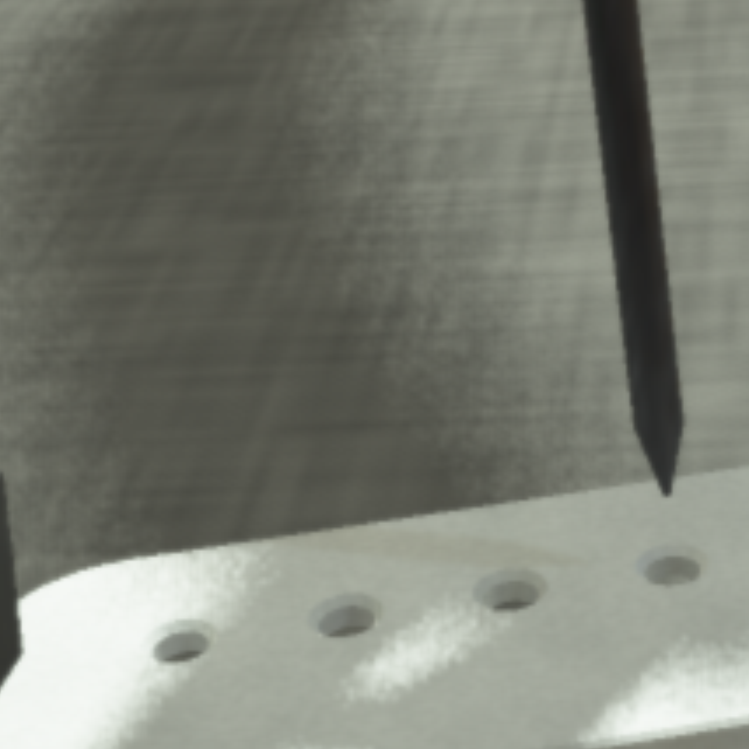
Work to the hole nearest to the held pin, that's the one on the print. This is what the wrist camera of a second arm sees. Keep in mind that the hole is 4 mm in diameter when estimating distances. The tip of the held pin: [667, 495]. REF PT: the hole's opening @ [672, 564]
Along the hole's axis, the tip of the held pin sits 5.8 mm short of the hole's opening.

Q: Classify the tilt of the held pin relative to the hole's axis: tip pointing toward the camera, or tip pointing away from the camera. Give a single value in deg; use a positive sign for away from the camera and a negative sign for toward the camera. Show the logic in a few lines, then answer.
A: If it were straight, the held pin would be seen about 58° from end-on
It's seen about 68° from end-on
Its rear end leans 68 - 58 = 10° away from the camera, so its tip points toward the camera
Final answer: -10
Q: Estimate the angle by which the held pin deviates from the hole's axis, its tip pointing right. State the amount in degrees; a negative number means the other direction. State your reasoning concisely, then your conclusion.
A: Tip at [667, 495]
30 mm back along its center line: [616, 57]
If it were straight, that would be at [635, 77]
The difference has a component of 17.4 px left
At about 16.16 px/mm, that's 17.4 / 16.16 = 1.1 mm
Its rear end leans asin(1.1 / 30) = 2° that way, so its tip points right
Final answer: 2
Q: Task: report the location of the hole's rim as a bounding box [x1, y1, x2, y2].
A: [644, 548, 700, 580]
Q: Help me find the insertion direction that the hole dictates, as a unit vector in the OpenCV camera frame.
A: [0.08, 0.84, 0.54]
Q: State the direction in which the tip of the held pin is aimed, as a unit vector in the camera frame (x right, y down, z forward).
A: [0.12, 0.91, 0.40]
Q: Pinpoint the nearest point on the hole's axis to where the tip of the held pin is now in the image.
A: [666, 494]
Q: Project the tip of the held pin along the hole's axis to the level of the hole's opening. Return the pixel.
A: [672, 565]
